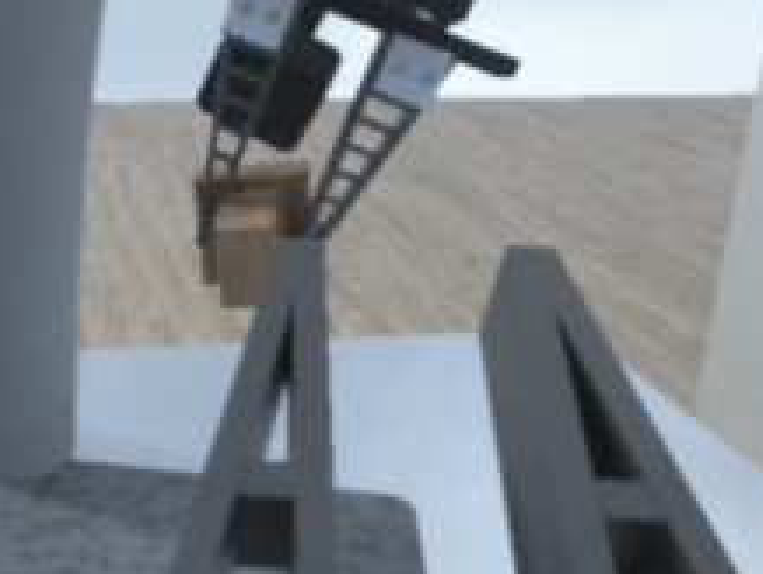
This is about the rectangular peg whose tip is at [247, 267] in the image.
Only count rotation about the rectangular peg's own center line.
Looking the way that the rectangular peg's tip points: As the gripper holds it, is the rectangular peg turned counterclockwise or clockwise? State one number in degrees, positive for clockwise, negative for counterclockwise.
27

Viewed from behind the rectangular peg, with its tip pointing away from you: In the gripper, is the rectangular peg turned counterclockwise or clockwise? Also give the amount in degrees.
Clockwise, 27°

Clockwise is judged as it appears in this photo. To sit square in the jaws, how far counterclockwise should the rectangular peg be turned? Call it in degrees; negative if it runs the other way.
-27

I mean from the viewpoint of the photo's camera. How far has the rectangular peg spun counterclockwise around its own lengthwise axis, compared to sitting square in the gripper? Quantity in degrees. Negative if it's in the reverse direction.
27

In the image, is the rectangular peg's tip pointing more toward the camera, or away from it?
Toward
